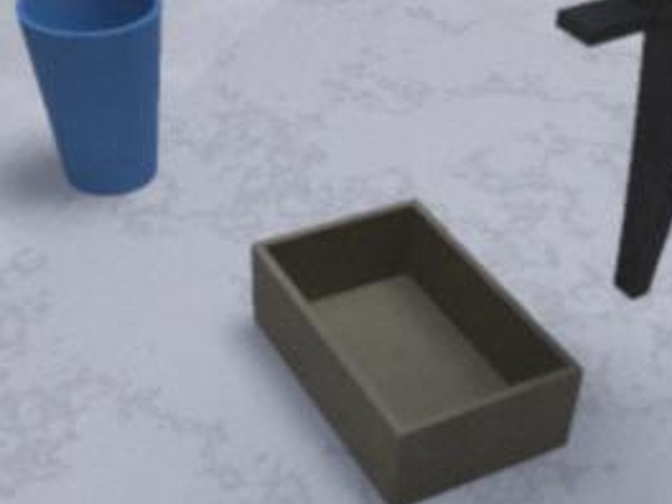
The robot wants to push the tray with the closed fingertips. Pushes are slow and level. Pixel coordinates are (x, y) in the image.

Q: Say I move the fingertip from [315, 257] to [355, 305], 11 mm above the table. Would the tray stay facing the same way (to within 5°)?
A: Yes
